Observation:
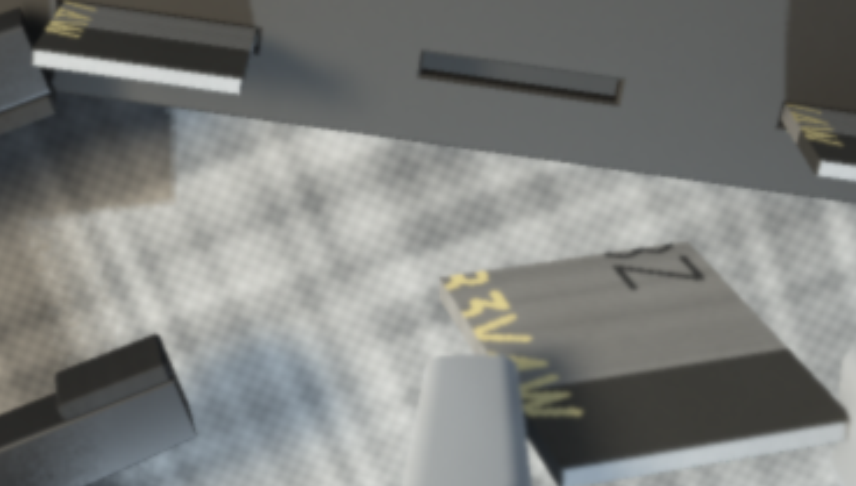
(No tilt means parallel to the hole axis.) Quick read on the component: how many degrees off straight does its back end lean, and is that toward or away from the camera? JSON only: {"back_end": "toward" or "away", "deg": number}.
{"back_end": "away", "deg": 8}

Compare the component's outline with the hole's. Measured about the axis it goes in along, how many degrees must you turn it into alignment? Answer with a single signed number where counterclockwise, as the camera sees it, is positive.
-10 degrees

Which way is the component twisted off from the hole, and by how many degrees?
Counterclockwise, 10°

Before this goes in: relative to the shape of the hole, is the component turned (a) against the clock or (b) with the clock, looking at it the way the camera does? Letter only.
a

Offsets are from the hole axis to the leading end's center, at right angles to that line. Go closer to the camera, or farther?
Farther.

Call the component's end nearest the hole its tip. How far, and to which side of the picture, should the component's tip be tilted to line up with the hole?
14° to the right

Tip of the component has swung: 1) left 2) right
1

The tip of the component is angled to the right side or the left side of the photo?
It is angled to the left side.
